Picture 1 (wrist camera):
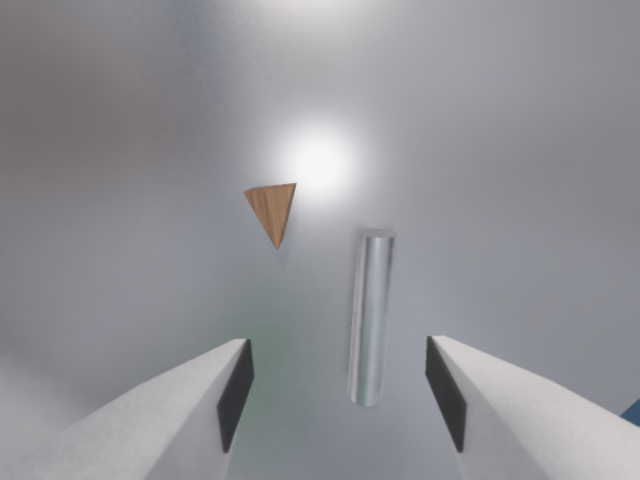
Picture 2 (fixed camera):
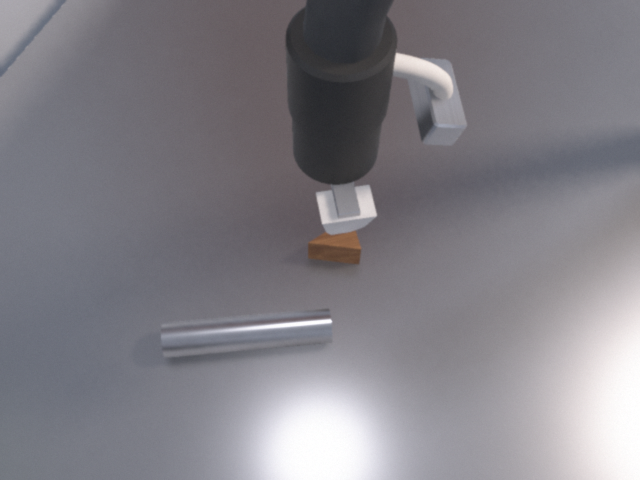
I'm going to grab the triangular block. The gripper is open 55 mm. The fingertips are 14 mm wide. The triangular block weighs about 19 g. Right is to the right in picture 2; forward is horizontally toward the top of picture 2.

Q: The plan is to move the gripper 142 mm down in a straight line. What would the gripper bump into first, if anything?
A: Nothing
